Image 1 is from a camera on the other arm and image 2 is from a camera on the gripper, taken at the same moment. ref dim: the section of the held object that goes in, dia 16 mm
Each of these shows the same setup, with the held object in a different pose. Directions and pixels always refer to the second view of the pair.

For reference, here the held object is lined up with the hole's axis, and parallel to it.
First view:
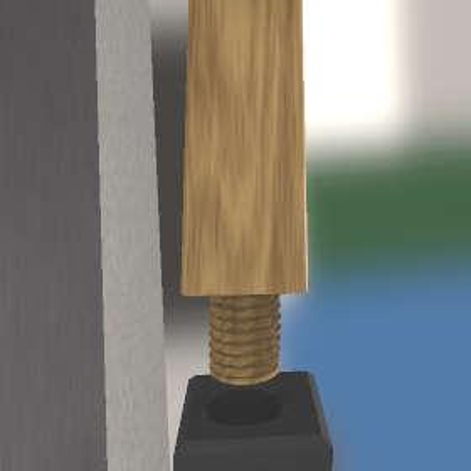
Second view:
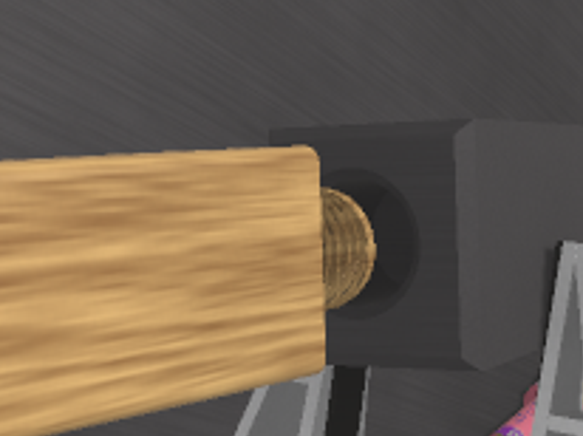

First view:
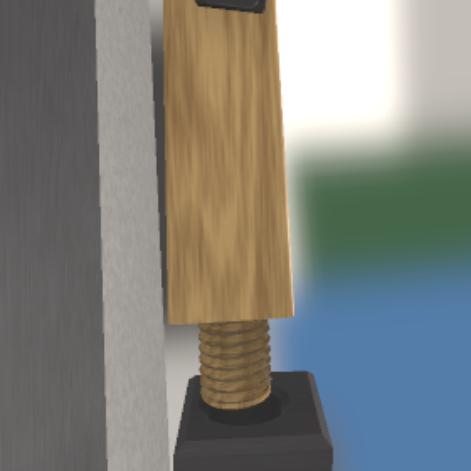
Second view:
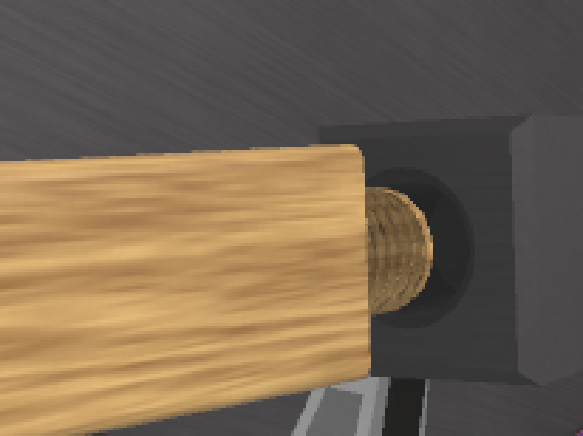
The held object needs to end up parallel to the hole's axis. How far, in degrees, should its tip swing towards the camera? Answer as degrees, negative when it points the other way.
-2
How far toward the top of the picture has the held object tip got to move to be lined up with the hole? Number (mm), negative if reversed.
-0.3
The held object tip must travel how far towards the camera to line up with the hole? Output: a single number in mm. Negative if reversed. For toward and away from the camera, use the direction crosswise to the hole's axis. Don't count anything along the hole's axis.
1.8
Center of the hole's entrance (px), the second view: (403, 248)
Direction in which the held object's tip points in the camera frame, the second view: [0.52, -0.03, 0.85]

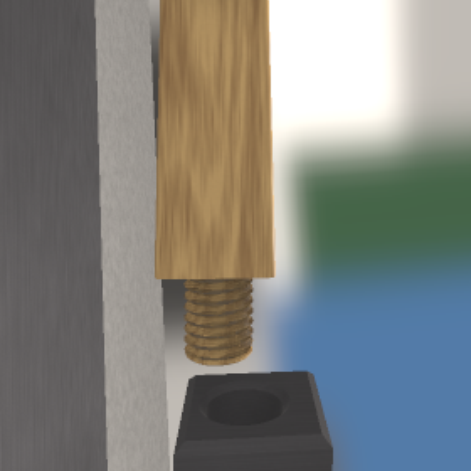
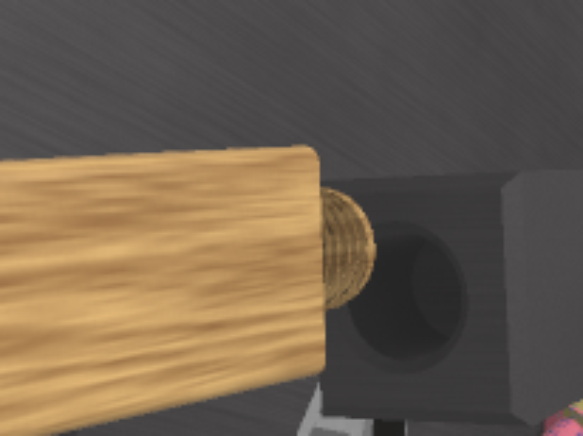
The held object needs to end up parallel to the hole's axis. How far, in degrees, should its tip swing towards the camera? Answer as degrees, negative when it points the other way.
0
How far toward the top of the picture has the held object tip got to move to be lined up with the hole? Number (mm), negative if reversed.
-8.2
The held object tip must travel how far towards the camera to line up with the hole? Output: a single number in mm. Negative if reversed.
4.8
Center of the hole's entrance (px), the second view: (397, 297)
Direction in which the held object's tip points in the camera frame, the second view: [0.42, -0.03, 0.91]
